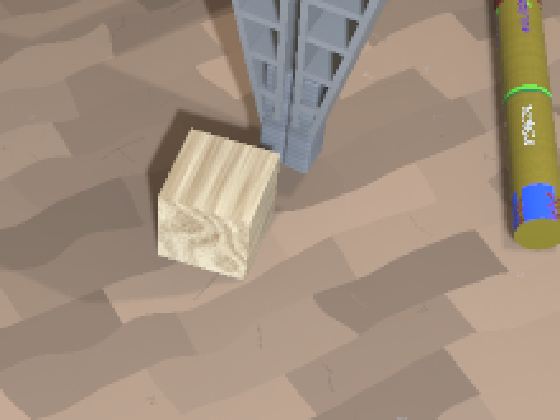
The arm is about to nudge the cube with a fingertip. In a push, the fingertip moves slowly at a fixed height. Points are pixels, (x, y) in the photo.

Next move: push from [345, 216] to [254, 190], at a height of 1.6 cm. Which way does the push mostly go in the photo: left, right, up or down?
left

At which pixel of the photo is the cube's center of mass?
[218, 205]

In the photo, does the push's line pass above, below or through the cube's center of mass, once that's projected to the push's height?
Above it

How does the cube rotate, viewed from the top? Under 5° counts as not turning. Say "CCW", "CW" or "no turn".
CCW
